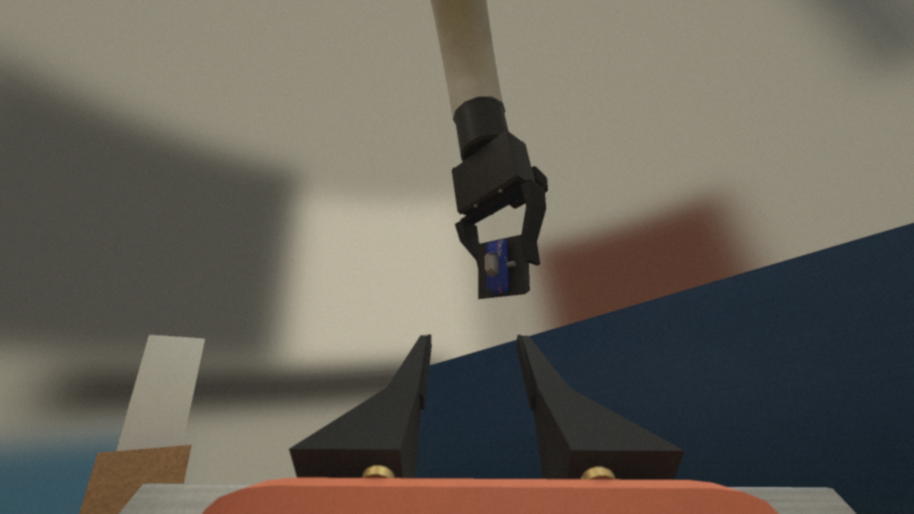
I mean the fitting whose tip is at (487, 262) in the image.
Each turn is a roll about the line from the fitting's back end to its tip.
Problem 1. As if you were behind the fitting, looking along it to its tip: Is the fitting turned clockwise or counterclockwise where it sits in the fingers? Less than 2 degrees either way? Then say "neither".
counterclockwise
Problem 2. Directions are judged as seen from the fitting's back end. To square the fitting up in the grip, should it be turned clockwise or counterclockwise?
clockwise
